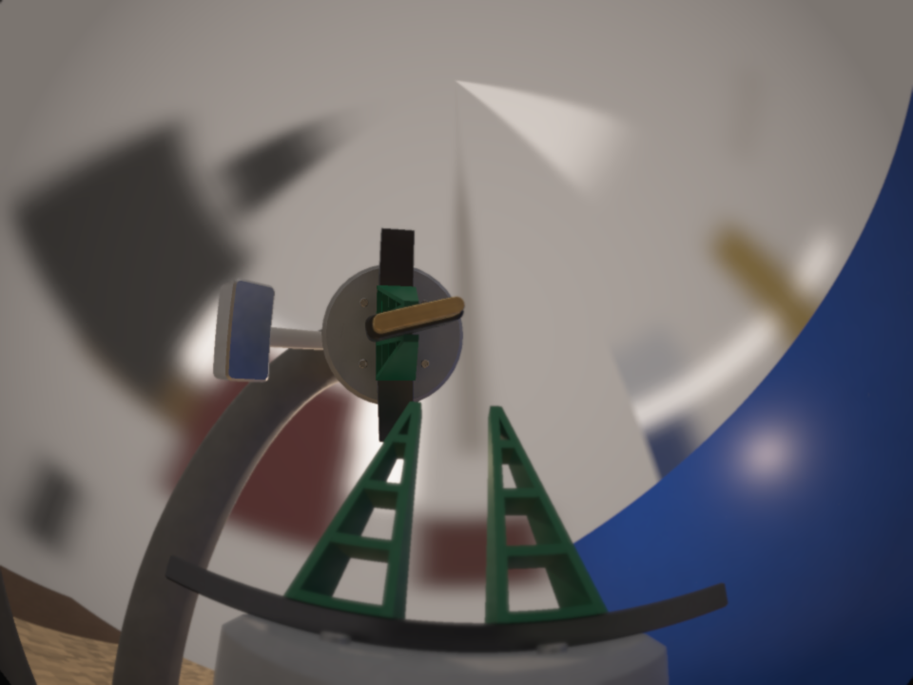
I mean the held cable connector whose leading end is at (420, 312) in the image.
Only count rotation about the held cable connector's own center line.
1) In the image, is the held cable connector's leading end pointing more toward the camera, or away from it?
toward
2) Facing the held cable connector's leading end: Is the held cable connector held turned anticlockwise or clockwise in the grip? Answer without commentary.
anticlockwise
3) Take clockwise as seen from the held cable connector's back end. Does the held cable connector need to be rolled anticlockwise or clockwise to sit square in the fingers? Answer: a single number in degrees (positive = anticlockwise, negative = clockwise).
14
